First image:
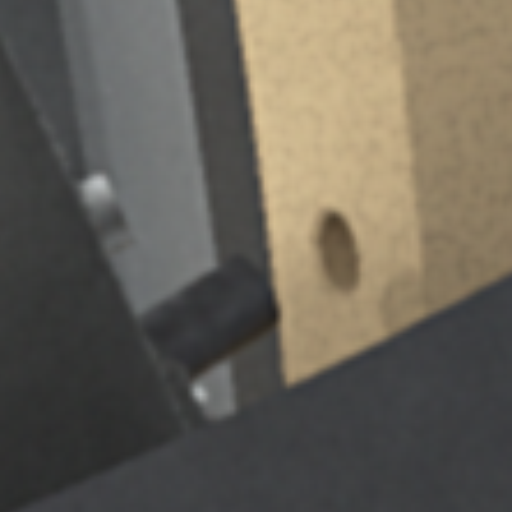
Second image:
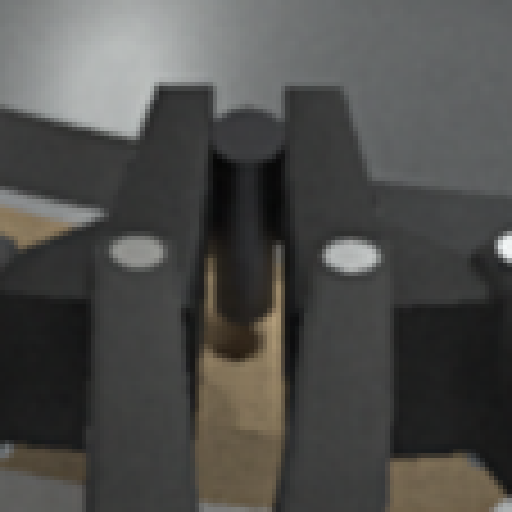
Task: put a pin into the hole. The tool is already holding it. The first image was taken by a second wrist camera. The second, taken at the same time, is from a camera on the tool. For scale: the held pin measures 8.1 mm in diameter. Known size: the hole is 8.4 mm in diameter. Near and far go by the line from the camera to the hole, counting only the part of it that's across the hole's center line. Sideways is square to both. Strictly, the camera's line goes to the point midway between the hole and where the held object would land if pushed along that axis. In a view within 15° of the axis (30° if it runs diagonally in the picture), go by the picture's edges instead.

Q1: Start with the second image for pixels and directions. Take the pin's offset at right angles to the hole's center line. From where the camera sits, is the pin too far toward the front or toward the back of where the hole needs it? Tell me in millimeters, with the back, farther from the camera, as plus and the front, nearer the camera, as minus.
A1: -1.3 mm
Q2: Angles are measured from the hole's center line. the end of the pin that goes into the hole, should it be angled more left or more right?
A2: left
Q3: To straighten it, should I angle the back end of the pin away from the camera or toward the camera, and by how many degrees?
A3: Away from the camera, 11.0 degrees
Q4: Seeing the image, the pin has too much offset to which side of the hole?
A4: The left
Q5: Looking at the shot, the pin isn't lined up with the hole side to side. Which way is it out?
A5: Left
